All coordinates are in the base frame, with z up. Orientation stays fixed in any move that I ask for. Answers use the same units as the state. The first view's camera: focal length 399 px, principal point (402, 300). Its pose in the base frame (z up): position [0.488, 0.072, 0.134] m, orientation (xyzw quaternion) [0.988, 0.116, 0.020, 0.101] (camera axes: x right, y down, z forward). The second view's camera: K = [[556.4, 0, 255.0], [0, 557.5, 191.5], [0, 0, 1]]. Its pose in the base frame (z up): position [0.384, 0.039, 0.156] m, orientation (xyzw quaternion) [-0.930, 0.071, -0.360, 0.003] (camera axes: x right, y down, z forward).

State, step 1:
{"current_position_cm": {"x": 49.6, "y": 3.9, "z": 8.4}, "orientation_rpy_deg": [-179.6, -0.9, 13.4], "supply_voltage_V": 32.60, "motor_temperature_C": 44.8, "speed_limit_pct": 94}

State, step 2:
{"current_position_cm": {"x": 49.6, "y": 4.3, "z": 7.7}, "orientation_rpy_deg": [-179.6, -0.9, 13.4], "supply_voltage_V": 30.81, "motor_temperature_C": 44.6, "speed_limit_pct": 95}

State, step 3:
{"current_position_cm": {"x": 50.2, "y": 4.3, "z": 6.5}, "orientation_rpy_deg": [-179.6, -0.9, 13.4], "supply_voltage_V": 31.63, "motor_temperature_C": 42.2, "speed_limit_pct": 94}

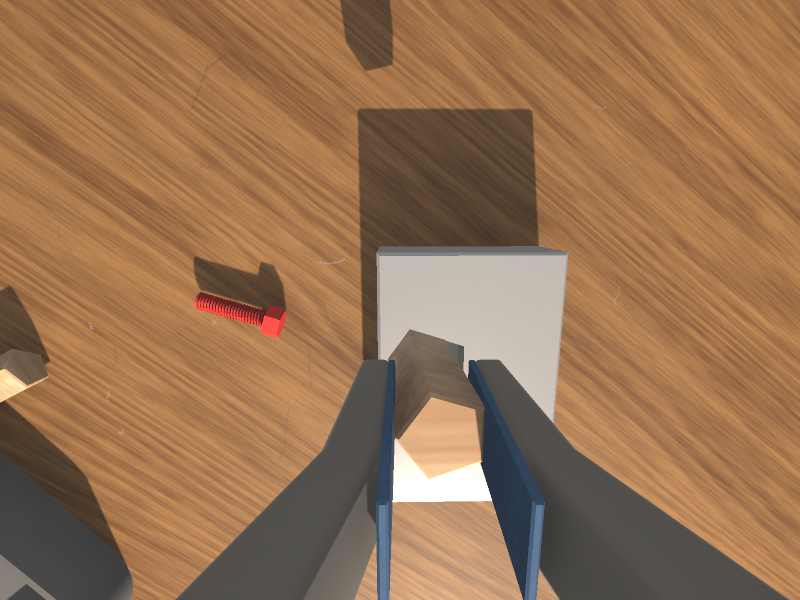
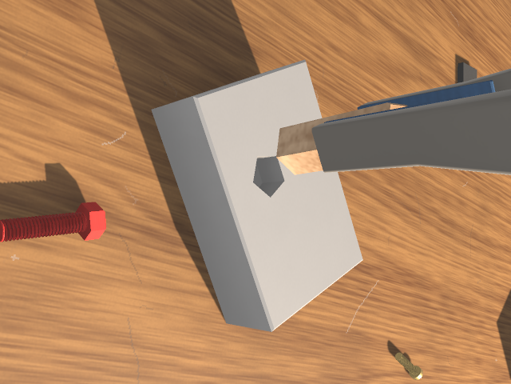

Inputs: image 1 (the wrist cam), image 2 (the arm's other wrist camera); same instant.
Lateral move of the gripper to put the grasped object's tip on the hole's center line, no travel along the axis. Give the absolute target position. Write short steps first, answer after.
Now at {"x": 50.2, "y": 4.3, "z": 6.5}
Move by {"x": 1.0, "y": -0.7, "z": 0.0}
x: 50.2 + 1.0 = 51.2
y: 4.3 - 0.7 = 3.6
z: 6.5 + 0.0 = 6.5
Answer: {"x": 51.2, "y": 3.6, "z": 6.5}

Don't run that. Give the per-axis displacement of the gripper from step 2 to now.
{"x": 0.6, "y": 0.0, "z": -1.2}

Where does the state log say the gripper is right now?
{"x": 50.2, "y": 4.3, "z": 6.5}
